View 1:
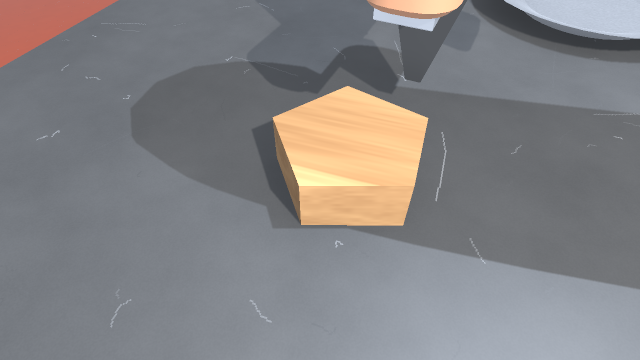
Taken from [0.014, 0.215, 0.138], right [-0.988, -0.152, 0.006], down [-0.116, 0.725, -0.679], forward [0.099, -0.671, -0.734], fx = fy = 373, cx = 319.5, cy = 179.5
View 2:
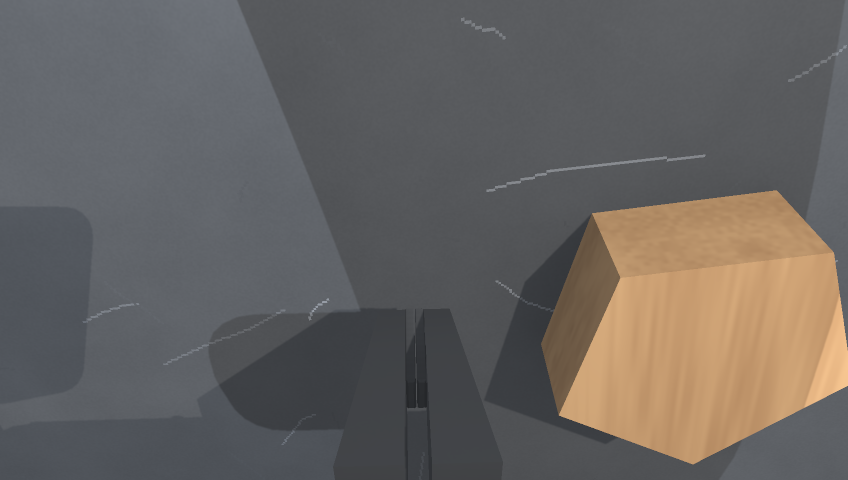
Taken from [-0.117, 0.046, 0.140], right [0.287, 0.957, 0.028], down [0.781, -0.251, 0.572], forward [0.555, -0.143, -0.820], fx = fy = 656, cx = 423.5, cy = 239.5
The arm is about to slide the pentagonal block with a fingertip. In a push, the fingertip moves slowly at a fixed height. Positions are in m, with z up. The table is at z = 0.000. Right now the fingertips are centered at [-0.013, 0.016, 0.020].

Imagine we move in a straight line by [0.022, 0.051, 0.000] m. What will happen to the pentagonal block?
It slides along with almost no turn.
